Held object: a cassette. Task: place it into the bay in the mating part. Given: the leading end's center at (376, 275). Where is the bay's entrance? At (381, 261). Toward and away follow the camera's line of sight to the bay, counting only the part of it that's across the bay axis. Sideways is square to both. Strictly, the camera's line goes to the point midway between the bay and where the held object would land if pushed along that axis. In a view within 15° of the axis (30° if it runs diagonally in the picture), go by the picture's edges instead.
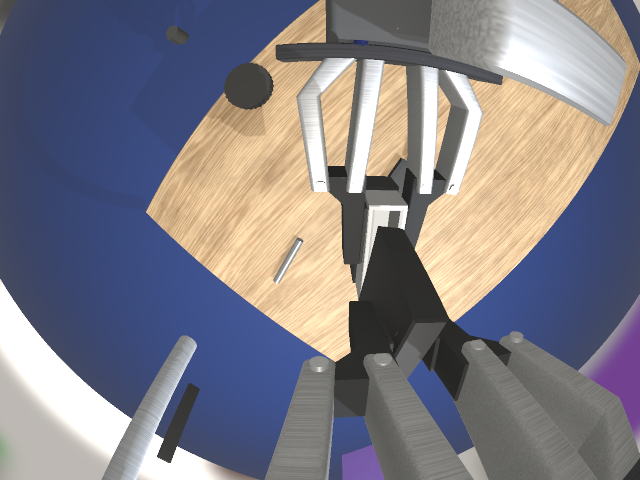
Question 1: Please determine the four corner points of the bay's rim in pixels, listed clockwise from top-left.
(375, 211), (401, 211), (385, 299), (364, 300)
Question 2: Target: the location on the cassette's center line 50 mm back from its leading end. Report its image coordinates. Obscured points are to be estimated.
(398, 363)
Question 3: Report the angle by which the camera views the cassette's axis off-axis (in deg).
41.7 degrees
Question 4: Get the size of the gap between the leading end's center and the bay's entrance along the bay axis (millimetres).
7.5 mm
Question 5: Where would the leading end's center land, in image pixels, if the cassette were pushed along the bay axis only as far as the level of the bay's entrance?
(373, 266)
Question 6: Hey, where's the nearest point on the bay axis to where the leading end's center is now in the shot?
(384, 270)
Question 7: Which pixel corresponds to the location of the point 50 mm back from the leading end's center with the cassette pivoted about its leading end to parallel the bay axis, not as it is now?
(398, 363)
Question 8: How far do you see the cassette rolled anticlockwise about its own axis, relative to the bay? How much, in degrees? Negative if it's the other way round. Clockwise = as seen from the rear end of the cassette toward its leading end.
-6.7
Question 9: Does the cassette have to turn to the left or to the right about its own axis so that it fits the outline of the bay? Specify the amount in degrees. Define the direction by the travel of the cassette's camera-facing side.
Left, 6.7 degrees
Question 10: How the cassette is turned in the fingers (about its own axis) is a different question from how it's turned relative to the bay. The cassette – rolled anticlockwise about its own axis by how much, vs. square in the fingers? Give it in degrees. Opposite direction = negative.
-6.7
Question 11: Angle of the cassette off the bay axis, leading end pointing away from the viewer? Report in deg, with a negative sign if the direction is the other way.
0.0
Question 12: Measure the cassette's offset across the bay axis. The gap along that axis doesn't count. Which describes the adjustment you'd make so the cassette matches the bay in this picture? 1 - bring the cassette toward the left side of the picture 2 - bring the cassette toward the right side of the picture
2
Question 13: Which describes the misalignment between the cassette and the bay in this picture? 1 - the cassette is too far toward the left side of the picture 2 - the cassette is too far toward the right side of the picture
1
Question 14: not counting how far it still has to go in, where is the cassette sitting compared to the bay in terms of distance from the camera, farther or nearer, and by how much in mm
farther, 1.5 mm
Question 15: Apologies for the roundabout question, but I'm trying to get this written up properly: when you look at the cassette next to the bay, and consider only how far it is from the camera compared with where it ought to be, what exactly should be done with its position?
Move it closer to the camera
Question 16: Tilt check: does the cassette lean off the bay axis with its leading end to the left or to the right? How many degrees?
0.0 degrees
